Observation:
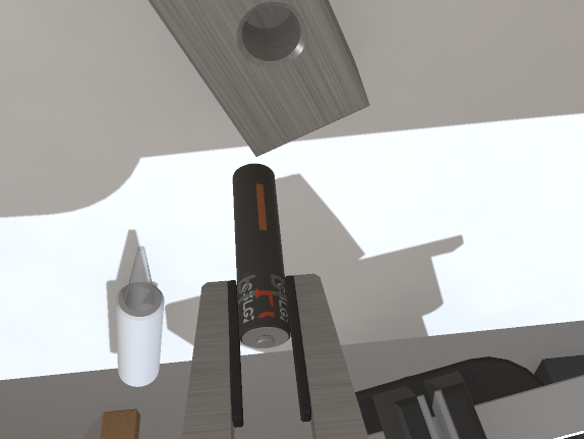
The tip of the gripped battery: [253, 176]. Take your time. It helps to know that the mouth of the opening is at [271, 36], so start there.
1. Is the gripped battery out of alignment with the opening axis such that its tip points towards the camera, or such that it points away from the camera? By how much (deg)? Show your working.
Tip at [253, 176]
30 mm back along its center line: [260, 279]
If it were straight, that would be at [261, 270]
The difference has a component of 9.8 px away from the camera
At about 2.9 px/mm, that's 9.8 / 2.9 = 3.4 mm
Its rear end leans asin(3.4 / 30) = 7° that way, so its tip points towards the camera
=> 7 deg towards
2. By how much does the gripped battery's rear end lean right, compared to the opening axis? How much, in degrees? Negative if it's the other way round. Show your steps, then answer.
Tip at [253, 176]
30 mm back along its center line: [260, 279]
If it were straight, that would be at [261, 270]
The difference has a component of 1.8 px left
At about 4.64 px/mm, that's 1.8 / 4.64 = 0.4 mm
Its rear end leans asin(0.4 / 30) = 1° that way, so its tip points right
=> -1
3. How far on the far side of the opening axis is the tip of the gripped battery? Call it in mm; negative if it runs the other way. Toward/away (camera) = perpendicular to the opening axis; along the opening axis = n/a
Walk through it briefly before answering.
Tip at [253, 176], opening at [271, 36]
Gap along the axis ≈ 9.5 mm
Pushed straight in, it lands at [251, 152]
Its miss has a component of 111.8 px away from the camera
Scale that way ≈ 3.6 px/mm
Offset = 111.8 / 3.6 = 31.1 mm
=> +31.1
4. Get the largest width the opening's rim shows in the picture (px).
60
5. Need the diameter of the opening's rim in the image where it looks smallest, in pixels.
56
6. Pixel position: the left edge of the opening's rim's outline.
[242, 40]
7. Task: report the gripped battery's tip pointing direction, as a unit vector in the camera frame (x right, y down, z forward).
[-0.06, -0.81, 0.58]
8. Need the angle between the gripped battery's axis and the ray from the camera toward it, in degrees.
48
